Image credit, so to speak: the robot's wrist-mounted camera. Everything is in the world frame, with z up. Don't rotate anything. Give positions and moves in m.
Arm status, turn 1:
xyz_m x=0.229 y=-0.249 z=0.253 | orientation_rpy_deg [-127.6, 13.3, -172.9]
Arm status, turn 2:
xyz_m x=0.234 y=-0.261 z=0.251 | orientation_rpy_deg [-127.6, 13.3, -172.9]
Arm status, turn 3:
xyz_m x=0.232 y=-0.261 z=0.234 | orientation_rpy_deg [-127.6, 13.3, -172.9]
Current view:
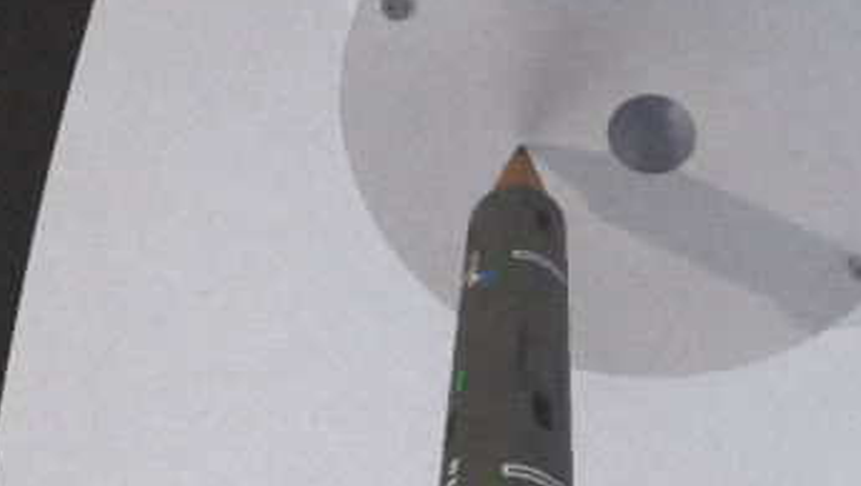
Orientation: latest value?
[-127.6, 13.3, -172.9]
